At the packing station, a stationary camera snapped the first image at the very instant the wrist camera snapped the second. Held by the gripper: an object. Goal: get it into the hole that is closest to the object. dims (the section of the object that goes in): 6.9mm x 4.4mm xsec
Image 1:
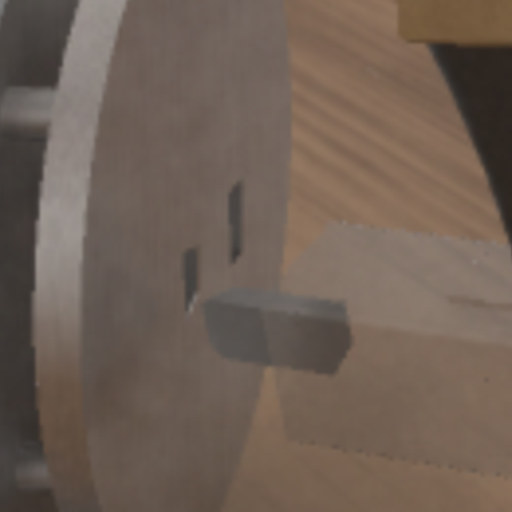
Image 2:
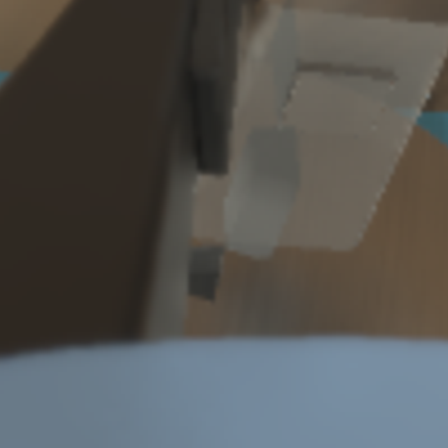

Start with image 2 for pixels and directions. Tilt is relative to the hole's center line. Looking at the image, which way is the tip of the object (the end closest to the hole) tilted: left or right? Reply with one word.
left

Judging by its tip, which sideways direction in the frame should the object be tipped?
Right

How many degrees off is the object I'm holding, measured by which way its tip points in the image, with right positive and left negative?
-13°

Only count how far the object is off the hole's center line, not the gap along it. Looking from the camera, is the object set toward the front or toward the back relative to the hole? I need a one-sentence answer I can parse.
It is set toward the back.

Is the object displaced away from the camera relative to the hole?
Yes

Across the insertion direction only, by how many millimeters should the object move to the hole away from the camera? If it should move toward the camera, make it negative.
-1.0 mm

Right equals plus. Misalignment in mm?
4.8 mm

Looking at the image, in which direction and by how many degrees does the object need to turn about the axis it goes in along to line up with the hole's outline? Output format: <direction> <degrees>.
clockwise 12

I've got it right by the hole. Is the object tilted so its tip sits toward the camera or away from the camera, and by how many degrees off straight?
Tip away from the camera, 7°
